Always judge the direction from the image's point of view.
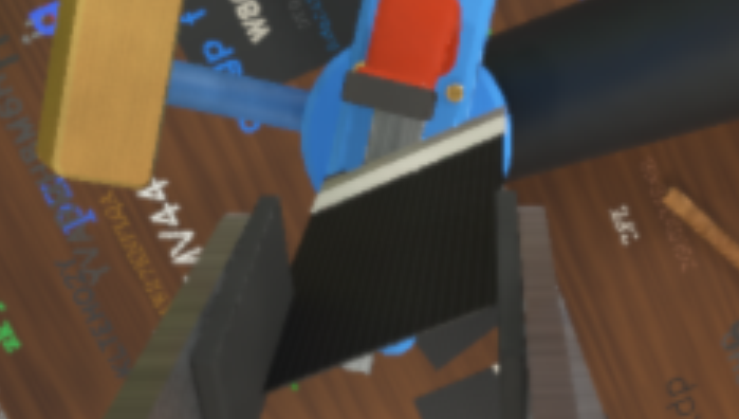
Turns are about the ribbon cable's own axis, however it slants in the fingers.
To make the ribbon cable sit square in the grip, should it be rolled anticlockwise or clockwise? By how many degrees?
23 degrees clockwise
